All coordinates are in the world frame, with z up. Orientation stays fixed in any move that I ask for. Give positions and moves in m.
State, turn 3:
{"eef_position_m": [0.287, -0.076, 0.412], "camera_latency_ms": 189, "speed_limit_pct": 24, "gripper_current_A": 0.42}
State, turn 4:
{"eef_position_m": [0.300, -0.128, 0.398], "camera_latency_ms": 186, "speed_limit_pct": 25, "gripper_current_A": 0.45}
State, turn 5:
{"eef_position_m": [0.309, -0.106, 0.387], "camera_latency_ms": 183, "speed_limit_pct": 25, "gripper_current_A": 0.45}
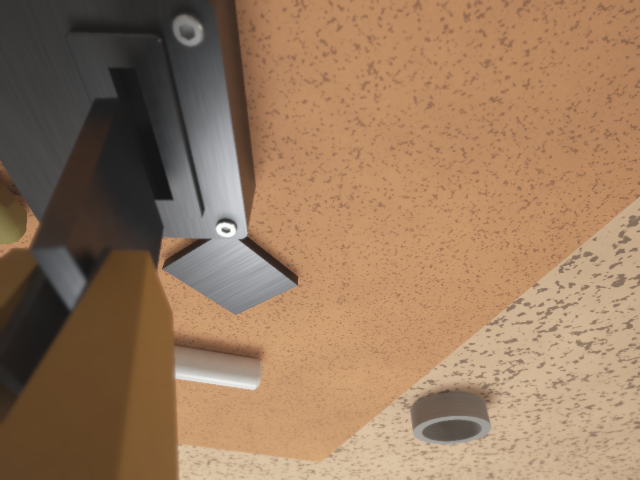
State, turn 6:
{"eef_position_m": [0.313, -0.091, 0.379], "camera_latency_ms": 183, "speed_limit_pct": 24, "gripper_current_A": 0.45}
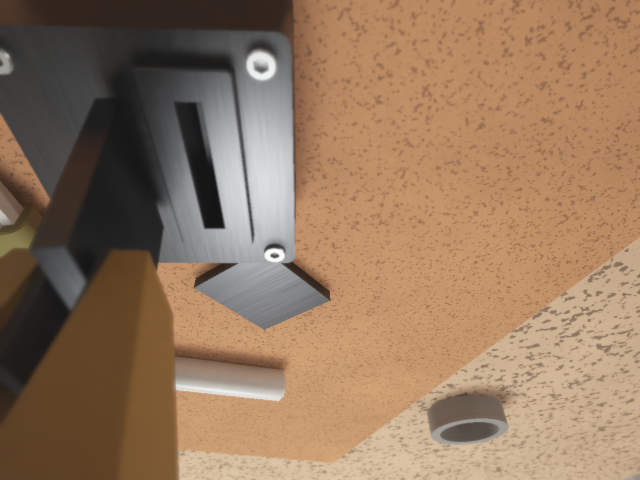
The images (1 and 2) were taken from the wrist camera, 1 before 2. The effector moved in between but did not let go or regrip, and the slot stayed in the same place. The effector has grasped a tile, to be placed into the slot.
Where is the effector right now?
[0.313, -0.091, 0.379]
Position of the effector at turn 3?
[0.287, -0.076, 0.412]
